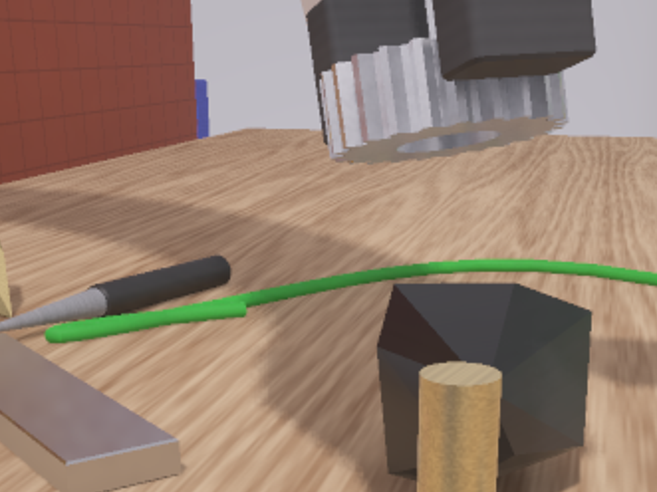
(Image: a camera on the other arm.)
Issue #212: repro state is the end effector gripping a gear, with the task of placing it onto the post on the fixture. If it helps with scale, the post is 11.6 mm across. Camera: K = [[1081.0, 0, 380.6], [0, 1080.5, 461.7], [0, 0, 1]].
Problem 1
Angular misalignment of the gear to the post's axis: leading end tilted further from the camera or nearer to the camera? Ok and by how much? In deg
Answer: 12° nearer

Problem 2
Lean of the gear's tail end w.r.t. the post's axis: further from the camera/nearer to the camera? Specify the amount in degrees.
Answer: 12° further
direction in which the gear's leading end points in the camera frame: [0.14, 0.98, 0.15]
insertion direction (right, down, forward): [-0.01, 0.93, 0.36]
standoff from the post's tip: 31.2 mm
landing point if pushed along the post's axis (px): (442, 364)
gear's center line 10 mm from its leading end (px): (438, 65)

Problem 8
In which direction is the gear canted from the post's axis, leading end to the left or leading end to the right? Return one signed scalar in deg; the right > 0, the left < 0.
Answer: 9
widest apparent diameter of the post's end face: 82 px
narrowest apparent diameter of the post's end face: 23 px
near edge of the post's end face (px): (460, 385)
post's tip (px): (460, 373)
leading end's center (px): (448, 142)

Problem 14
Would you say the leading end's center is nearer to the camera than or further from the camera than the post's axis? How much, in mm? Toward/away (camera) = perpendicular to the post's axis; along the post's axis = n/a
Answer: 4.5 mm further

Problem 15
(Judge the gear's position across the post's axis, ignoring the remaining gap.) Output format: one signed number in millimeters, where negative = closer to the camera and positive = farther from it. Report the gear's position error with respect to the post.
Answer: 4.5
